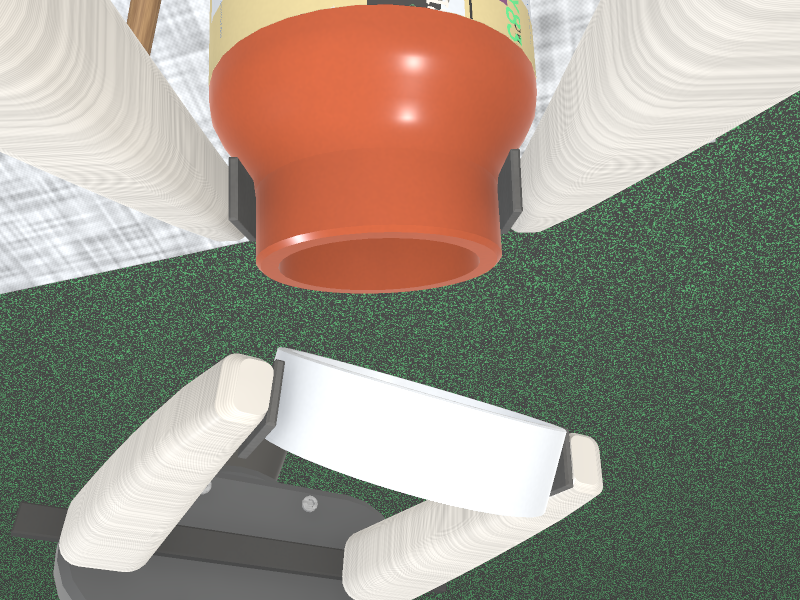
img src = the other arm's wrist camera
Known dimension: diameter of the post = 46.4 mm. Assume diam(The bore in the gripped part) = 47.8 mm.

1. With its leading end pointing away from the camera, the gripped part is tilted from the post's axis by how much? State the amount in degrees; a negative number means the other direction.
-7

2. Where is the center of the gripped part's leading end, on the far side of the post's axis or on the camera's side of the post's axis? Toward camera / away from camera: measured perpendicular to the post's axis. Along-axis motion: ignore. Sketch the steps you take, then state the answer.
Leading end at (420, 387), post at (379, 267)
Gap along the axis ≈ 23.2 mm
Pushed straight on, it lands at (415, 261)
Its miss has a component of 4.3 px towards the camera
Scale that way ≈ 1.37 px/mm
Offset = 4.3 / 1.37 = 3.1 mm
Answer: Camera's side

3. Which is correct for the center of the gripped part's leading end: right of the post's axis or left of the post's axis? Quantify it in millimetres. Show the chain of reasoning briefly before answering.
Leading end at (420, 387), post at (379, 267)
Gap along the axis ≈ 23.2 mm
Pushed straight on, it lands at (415, 261)
Its miss has a component of 35.7 px right
Scale that way ≈ 5.32 px/mm
Offset = 35.7 / 5.32 = 6.7 mm
Answer: 6.7 mm right

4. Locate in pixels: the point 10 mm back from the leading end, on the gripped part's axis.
(405, 441)

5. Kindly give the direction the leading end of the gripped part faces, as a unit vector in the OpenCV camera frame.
[0.28, -0.96, 0.07]

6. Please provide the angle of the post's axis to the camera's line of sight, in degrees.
75

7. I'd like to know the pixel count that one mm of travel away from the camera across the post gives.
1.3
